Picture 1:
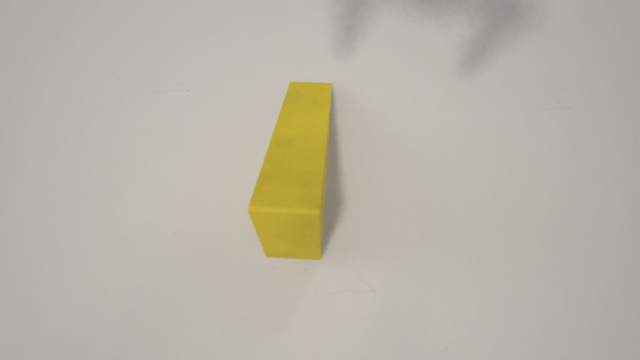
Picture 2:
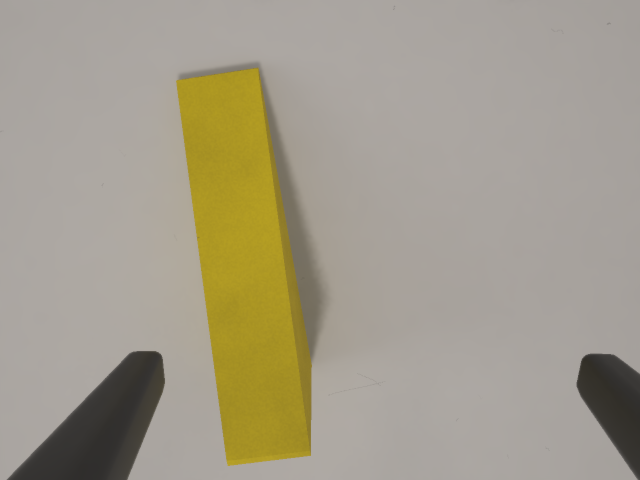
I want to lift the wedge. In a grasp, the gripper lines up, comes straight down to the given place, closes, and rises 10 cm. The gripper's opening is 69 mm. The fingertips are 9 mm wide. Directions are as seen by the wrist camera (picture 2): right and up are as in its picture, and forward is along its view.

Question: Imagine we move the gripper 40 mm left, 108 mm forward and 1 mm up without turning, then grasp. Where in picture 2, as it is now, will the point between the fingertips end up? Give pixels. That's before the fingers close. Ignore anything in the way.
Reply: (231, 299)

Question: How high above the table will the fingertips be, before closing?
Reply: 8 mm

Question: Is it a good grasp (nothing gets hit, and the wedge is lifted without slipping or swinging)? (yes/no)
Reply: yes

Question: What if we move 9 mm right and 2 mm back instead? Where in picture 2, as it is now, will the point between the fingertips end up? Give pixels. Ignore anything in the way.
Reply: (429, 374)

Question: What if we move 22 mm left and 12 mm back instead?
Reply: (228, 390)
